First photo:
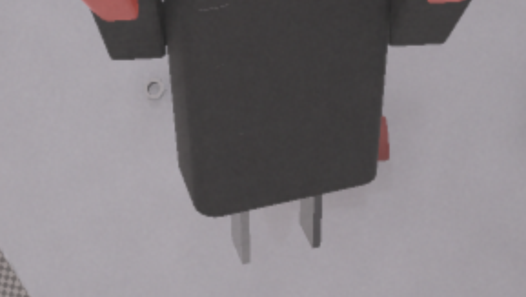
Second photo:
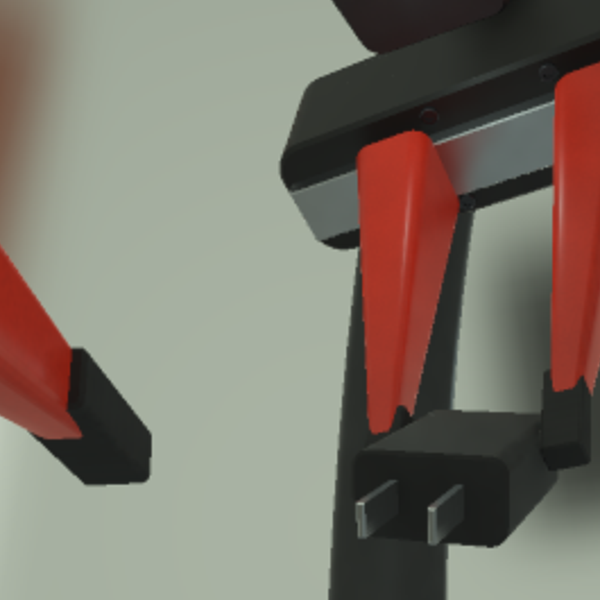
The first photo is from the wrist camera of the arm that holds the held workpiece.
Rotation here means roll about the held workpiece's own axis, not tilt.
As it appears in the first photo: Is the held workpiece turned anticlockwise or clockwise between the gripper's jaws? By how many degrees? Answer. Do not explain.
15° anticlockwise
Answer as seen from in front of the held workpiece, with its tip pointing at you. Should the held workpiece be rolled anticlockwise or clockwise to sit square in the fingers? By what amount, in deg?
15° anticlockwise
